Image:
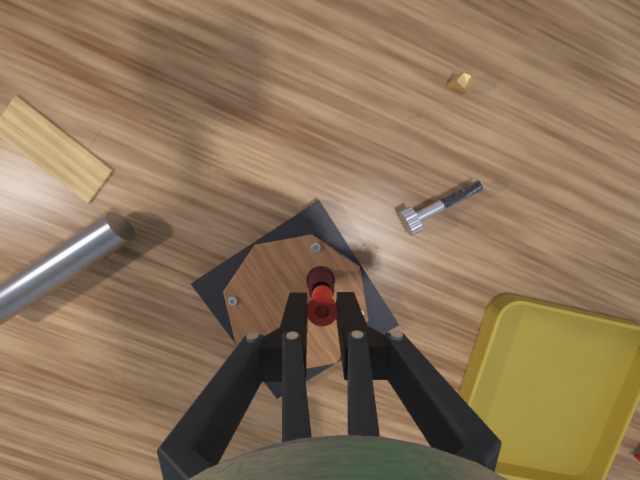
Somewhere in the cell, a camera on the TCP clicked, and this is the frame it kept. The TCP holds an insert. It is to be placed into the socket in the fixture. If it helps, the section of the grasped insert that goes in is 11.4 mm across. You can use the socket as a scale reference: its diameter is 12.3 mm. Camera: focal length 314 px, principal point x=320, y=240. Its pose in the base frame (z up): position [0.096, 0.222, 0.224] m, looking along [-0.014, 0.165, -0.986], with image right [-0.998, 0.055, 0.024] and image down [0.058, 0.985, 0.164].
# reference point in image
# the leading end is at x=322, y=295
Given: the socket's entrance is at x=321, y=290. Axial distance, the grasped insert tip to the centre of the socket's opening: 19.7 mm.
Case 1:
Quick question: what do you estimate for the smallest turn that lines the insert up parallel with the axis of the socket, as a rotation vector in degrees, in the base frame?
[0, -2, 0]
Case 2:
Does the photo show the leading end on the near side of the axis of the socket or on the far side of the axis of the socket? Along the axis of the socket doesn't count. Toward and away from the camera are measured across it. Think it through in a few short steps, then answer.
Leading end at x=322, y=295, socket at x=321, y=290
Gap along the axis ≈ 19.7 mm
Pushed straight in, it lands at x=321, y=284
Its miss has a component of 6.4 px to the near side
Scale that way ≈ 1.54 px/mm
Offset = 6.4 / 1.54 = 4.2 mm
Final answer: Near side
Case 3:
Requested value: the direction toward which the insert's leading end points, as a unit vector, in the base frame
[-0.03, 0.00, -1.00]
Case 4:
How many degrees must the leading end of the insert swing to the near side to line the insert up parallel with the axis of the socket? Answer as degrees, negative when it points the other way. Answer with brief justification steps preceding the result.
Leading end at x=322, y=295
20 mm back along its center line: x=322, y=308
If it were straight, that would be at x=323, y=308
The difference has a component of 0.0 px to the near side
At about 1.91 px/mm, that's 0.0 / 1.91 = 0.0 mm
Its tail end leans asin(0.0 / 20) = 0° that way
Final answer: 0
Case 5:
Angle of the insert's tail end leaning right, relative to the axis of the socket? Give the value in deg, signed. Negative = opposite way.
-2
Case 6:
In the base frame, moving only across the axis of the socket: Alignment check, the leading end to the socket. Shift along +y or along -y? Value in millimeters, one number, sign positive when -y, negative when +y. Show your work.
Move right ≈ -0.2 mm, along [-1.00, -0.03, 0.00]
Move to the far side ≈ 4.2 mm, along [-0.03, 1.00, 0.00]
y: -0.2 × -0.03 + 4.2 × 1.0 = 4.2 mm
Final answer: -4.2
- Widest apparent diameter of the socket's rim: 20 px
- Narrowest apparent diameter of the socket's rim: 19 px
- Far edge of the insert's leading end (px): x=323, y=304
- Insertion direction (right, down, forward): [-0.02, -0.16, 0.99]
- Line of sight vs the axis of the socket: 19°
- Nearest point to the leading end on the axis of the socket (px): x=322, y=302
